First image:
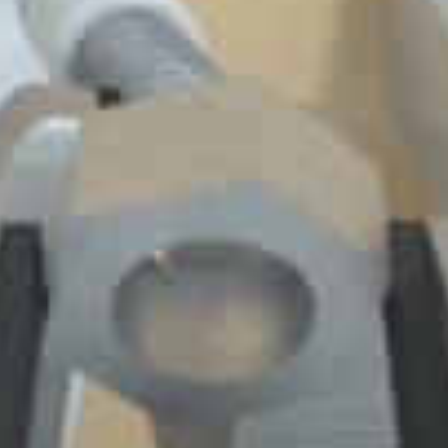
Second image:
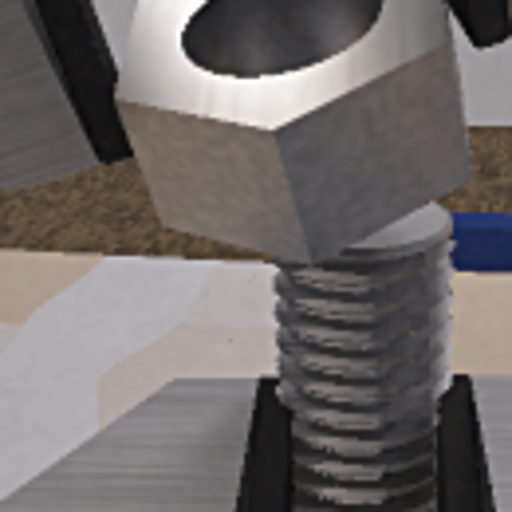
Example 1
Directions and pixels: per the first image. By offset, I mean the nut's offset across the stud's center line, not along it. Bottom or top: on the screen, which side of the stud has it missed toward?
top
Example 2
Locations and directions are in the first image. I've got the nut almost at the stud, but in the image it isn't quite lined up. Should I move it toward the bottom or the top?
bottom
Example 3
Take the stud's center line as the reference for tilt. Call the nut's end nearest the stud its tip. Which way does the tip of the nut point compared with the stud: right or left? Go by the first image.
Right
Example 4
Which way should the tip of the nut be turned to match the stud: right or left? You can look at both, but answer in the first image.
Left
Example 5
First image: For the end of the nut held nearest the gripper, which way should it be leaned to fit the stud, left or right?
right
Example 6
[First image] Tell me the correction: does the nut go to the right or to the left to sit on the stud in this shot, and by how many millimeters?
To the right, 2.5 millimeters
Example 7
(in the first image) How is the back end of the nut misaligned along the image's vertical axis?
Tilted down
